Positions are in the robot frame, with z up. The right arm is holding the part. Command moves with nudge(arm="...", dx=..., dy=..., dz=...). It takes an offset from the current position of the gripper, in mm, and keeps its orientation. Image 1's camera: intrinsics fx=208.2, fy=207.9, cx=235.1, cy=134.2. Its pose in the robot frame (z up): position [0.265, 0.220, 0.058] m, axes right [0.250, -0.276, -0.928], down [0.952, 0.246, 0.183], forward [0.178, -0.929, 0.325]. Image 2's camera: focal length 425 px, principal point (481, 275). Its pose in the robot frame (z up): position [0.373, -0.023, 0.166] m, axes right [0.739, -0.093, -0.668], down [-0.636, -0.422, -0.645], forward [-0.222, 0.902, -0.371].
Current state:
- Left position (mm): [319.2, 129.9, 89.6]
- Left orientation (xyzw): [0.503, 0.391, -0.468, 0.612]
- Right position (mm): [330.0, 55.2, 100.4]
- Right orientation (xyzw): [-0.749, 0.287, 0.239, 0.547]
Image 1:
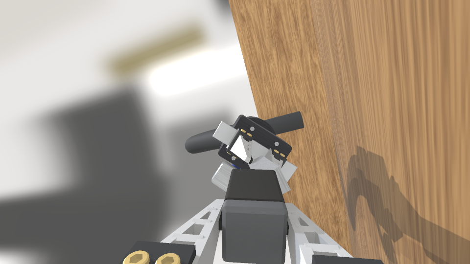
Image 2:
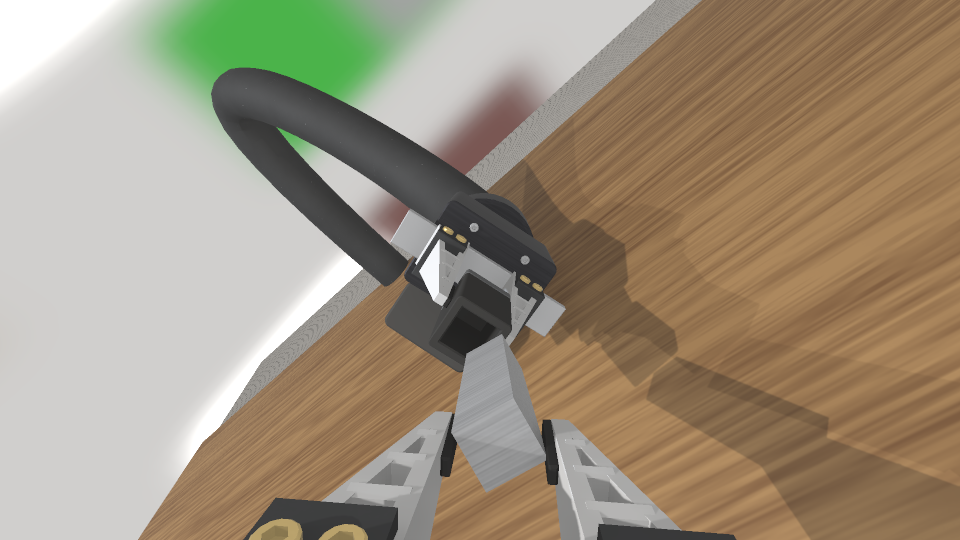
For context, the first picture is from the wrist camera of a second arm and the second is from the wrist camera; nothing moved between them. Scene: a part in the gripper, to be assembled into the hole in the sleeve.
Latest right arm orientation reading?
[-0.749, 0.287, 0.239, 0.547]

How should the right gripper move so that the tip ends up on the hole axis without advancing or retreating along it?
nudge(arm="right", dx=-2.2, dy=2.6, dz=11.7)
